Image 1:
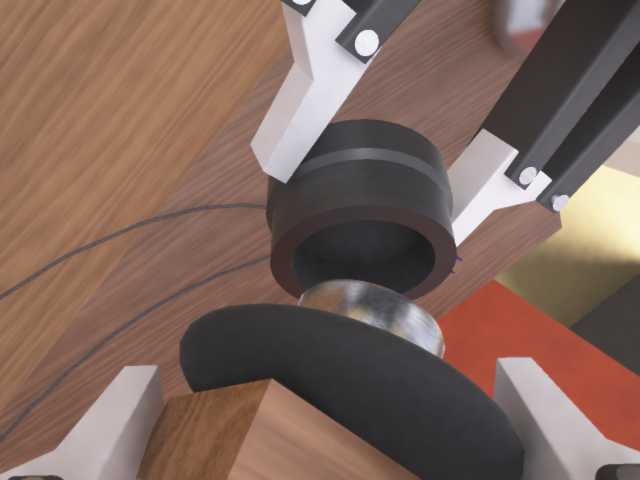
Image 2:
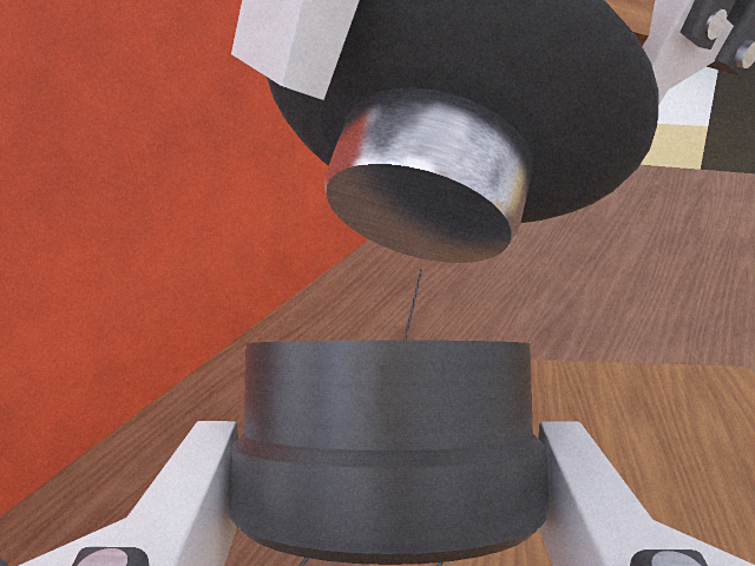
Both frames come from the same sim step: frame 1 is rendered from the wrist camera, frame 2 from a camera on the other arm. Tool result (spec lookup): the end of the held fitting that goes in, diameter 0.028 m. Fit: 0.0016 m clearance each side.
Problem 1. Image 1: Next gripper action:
Swing the held fitting's back end 21° right and 3° farther from the camera, pivoting on its leading end. Move the held fitting 6.3 mm farther from the camera. Then guide it straight in.
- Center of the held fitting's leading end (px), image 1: (371, 323)
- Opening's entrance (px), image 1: (362, 265)
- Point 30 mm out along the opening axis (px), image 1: (373, 402)
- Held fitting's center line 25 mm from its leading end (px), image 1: (325, 454)
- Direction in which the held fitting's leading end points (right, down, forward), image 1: [0.35, -0.74, 0.57]
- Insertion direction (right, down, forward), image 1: [-0.01, -0.80, 0.60]
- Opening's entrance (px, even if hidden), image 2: (387, 344)
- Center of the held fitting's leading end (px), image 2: (416, 219)
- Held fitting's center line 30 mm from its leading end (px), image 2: (466, 53)
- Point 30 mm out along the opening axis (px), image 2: (387, 144)
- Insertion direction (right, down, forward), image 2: [0.00, 0.99, -0.12]
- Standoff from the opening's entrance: 17.3 mm
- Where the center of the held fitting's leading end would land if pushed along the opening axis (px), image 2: (417, 343)
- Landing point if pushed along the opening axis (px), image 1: (364, 248)

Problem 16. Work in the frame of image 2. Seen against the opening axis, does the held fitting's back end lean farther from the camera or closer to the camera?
Farther

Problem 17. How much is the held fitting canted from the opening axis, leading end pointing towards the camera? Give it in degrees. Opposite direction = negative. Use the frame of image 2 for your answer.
14

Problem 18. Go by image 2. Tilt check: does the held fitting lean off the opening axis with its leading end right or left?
Left

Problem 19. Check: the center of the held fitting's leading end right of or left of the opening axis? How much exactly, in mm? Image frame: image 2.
Right, 4.2 mm
